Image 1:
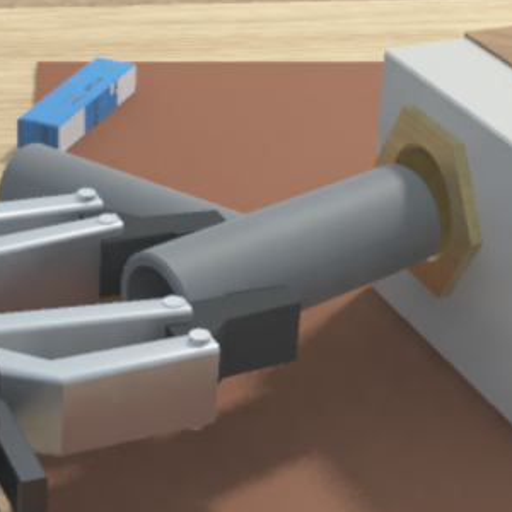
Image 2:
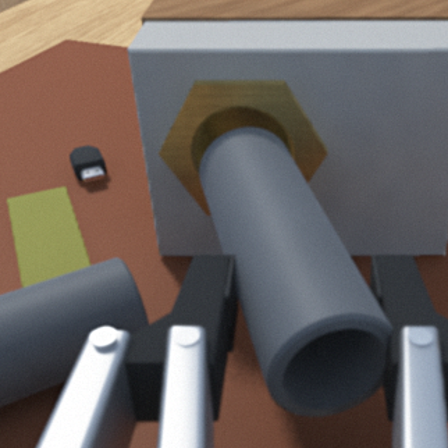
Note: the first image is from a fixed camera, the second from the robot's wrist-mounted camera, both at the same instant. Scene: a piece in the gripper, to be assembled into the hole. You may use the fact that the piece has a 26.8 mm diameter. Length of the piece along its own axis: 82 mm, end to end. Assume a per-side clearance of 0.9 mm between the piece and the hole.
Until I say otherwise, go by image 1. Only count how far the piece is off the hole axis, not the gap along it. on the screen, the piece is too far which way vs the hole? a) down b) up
a
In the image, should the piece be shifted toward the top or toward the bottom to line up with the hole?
Toward the top
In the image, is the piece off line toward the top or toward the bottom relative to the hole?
Toward the bottom
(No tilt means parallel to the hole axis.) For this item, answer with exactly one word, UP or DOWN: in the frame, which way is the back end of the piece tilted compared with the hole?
DOWN
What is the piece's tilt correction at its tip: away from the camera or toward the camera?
The tip needs 14° toward the camera.
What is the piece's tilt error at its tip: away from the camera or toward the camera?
The tip is off by 14° away from the camera.
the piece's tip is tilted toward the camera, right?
no
